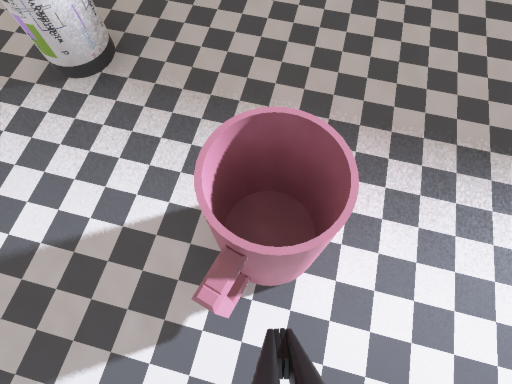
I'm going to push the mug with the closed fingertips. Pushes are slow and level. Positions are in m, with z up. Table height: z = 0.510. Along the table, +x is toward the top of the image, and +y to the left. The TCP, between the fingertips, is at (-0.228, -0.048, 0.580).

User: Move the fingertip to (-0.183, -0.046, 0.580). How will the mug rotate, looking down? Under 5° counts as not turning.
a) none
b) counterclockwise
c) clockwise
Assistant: a

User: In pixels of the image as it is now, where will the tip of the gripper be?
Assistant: (272, 242)
